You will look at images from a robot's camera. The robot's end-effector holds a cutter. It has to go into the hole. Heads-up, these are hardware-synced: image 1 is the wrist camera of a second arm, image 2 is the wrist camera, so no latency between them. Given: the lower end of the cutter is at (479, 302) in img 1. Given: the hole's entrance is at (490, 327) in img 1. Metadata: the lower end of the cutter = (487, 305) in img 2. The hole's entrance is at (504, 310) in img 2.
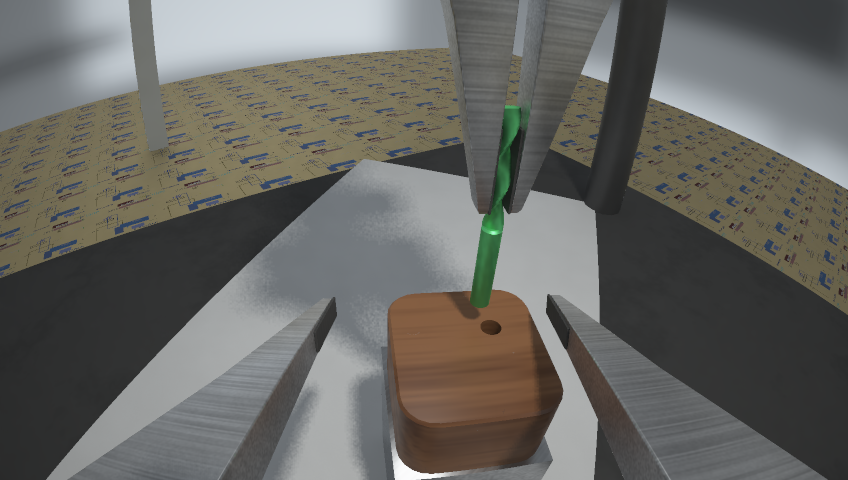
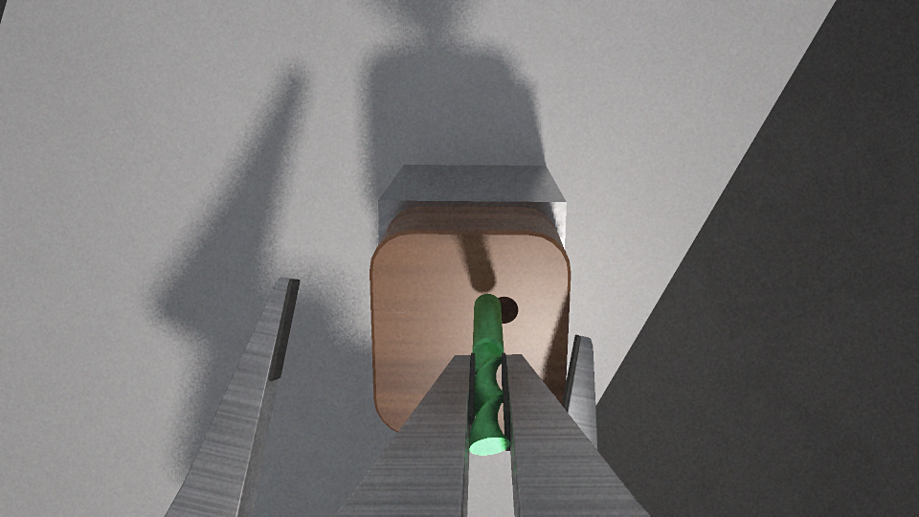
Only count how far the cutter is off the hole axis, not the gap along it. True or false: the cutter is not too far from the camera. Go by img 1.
False
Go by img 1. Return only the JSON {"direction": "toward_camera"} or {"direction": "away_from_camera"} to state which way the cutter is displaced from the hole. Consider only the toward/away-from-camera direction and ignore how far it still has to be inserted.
{"direction": "away_from_camera"}
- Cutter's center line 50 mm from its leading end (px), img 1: (502, 161)
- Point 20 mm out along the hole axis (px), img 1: (500, 280)
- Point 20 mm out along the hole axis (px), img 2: (506, 340)
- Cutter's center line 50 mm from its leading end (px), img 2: (489, 400)
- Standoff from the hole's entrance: 7.9 mm
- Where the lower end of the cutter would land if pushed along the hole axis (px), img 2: (487, 295)
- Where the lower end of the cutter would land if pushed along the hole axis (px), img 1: (476, 320)
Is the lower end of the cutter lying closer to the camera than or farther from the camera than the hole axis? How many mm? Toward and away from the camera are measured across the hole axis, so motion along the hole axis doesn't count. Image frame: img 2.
Closer, 4.2 mm
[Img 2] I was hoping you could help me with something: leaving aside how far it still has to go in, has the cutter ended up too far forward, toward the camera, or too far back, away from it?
forward
